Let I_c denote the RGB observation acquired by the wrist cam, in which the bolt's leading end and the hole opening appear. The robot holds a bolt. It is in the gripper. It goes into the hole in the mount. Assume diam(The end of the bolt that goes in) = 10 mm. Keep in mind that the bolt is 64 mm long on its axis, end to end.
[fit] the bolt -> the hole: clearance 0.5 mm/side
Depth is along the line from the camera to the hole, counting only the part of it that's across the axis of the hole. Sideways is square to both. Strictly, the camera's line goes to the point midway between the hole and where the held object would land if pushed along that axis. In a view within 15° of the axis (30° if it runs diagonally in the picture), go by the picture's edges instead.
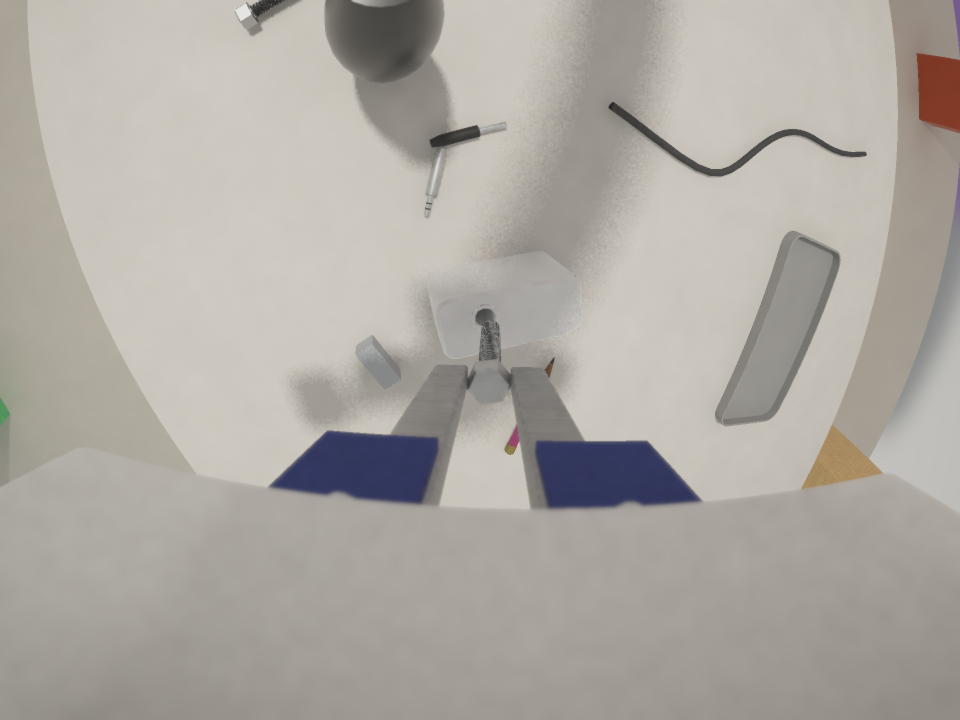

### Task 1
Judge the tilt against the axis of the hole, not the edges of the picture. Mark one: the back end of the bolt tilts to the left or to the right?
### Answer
left

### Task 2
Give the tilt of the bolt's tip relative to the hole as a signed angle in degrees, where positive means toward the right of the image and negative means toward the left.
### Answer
+10°

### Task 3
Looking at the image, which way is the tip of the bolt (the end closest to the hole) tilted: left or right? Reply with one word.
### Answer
right

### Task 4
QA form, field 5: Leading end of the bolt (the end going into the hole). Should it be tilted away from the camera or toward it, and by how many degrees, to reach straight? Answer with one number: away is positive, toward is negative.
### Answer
-11°

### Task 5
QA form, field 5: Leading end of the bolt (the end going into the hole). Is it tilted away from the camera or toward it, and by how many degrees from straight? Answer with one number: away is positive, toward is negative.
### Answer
11°
